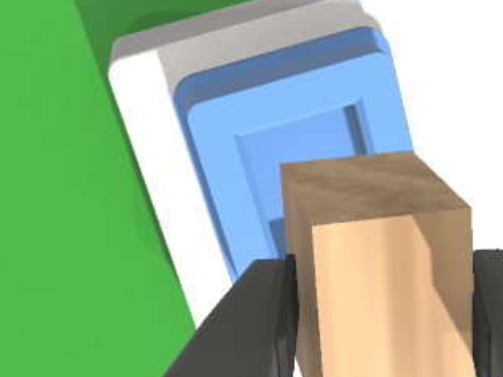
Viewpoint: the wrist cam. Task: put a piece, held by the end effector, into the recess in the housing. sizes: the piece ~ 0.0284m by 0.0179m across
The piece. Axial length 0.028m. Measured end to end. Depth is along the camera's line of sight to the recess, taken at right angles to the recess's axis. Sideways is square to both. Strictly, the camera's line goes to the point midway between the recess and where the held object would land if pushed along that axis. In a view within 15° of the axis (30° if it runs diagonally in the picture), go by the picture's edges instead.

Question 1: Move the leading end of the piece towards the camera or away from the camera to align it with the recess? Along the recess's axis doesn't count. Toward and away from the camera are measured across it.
Away
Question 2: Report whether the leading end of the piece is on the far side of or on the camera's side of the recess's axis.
Camera's side
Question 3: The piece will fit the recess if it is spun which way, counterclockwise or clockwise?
counterclockwise
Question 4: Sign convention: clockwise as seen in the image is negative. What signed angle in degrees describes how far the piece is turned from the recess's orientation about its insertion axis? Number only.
-11
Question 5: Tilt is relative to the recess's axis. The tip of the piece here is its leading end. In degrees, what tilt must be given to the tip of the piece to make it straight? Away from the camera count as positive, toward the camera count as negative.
-2°
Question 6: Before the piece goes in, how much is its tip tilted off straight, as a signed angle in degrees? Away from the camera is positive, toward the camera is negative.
+2°
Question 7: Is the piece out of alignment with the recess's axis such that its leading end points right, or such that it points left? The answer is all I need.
Left
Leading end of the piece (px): [352, 256]
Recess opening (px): [322, 203]
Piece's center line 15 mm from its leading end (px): [375, 295]
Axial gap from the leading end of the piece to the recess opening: 38 mm
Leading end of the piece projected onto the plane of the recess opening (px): [312, 173]
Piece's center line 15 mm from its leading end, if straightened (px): [373, 301]
